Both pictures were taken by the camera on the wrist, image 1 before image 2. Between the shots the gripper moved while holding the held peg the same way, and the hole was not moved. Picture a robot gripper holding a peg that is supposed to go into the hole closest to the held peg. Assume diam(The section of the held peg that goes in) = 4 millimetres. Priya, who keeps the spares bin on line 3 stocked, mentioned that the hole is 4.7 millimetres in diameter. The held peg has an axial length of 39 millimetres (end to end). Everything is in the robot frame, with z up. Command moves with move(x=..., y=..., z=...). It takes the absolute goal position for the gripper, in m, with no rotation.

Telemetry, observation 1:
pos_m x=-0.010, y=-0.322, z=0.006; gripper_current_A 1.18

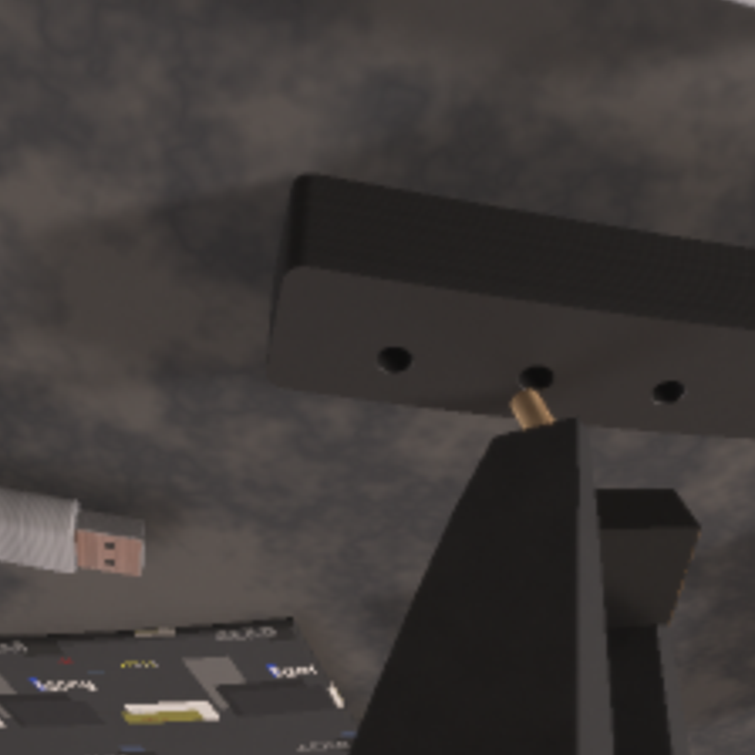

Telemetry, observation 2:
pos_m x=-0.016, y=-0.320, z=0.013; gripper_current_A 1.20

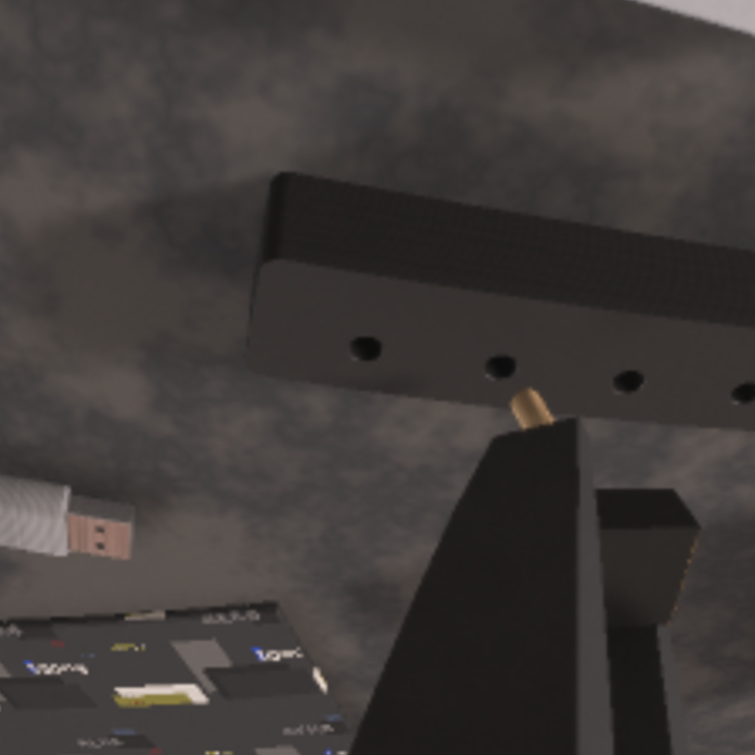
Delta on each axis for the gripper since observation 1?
x=-0.006, y=0.002, z=0.007
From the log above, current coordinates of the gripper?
x=-0.016, y=-0.320, z=0.013
